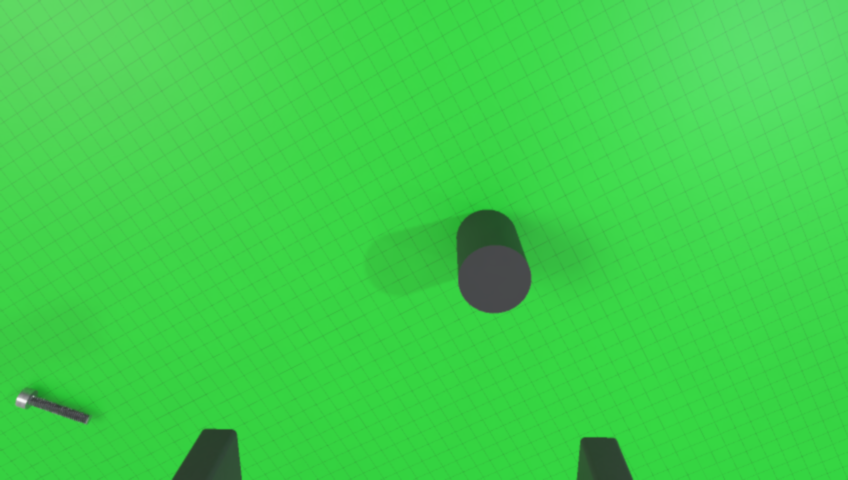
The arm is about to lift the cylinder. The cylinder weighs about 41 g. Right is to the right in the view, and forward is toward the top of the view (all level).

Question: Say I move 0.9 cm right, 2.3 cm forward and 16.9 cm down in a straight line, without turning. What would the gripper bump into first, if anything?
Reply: Nothing
